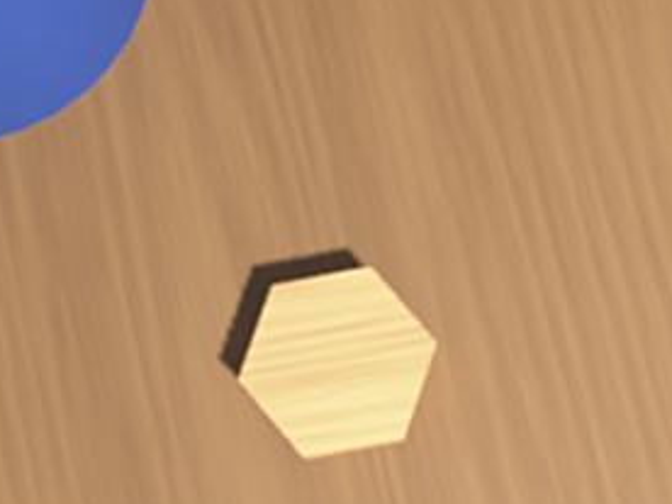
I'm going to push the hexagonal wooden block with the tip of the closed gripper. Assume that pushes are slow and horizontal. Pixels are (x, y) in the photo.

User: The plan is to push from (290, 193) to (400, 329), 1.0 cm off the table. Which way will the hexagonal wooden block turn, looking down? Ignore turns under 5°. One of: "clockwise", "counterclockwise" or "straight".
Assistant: clockwise
